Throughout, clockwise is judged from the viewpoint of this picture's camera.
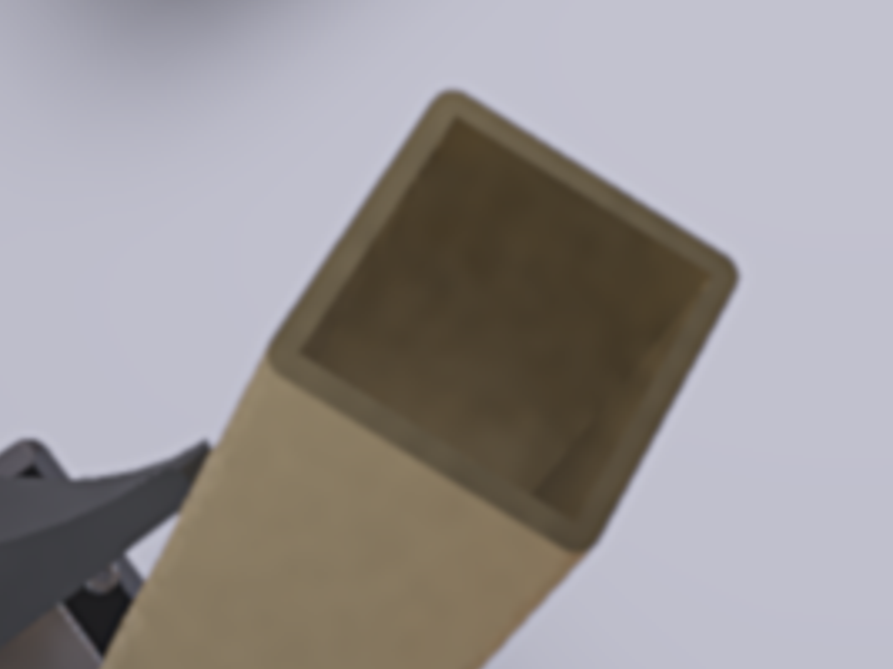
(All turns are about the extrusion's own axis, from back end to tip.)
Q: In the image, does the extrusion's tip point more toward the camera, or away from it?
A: Toward
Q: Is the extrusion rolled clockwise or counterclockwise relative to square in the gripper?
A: Counterclockwise
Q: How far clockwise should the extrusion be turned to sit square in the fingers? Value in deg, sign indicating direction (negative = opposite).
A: 20
